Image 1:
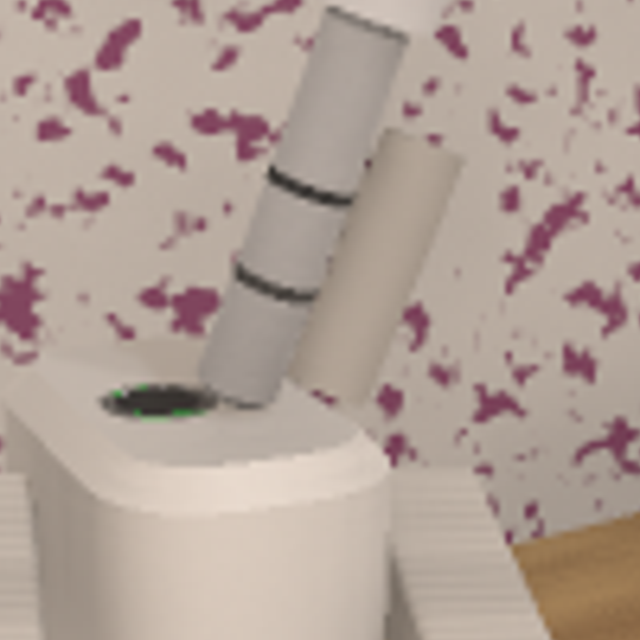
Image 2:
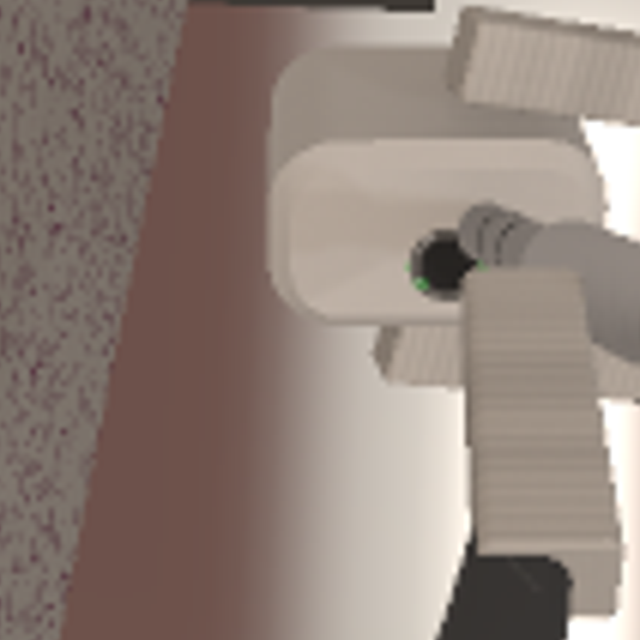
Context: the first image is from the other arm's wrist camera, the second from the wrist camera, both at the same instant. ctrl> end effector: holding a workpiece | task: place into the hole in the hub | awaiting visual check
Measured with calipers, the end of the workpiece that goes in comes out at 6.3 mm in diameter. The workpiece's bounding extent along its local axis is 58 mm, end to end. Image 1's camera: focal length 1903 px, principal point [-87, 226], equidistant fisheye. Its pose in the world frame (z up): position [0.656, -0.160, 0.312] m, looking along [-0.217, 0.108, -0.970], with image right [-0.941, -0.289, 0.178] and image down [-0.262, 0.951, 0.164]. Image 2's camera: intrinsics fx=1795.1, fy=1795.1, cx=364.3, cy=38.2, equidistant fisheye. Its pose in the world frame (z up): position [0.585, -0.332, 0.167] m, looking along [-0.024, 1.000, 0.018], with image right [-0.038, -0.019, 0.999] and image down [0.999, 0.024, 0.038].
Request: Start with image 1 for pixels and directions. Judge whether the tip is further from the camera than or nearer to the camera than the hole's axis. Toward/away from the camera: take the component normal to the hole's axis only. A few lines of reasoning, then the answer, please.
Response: Image 1: tip at [231, 396], hole at [158, 402]
Image 2: tip at [483, 230], hole at [449, 265]
Let g be the gap along the axis, d the offset away from image 1's camera, and s the offset to the right in image 1
s ≈ 5.5 mm
In image 1 it looks 0.3 mm out along the axis: 0.95 g + 0.3 d - 0.01 s = 0.3
In image 2 it looks 4.3 mm across the axis (right is positive): -0.86 d + 0.52 s = 4.3
Solving: g = 0.9 mm, d = -1.7 mm
So: nearer

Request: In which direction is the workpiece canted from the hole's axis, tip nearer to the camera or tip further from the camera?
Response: further

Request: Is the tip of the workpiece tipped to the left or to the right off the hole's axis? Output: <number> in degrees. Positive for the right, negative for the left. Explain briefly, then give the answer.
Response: Tip at [231, 396]
20 mm back along its center line: [324, 144]
If it were straight, that would be at [229, 127]
The difference has a component of 94.2 px to the right
At about 14.0 px/mm, that's 94.2 / 14.0 = 6.7 mm
Its tail end leans asin(6.7 / 20) = 20° that way, so its tip points to the left
So: -20
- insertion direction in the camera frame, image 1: [0.05, 0.98, 0.21]
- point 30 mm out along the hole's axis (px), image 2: [474, 404]
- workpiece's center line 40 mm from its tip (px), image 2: [605, 287]
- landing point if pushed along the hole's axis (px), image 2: [482, 227]
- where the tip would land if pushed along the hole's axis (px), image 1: [231, 408]
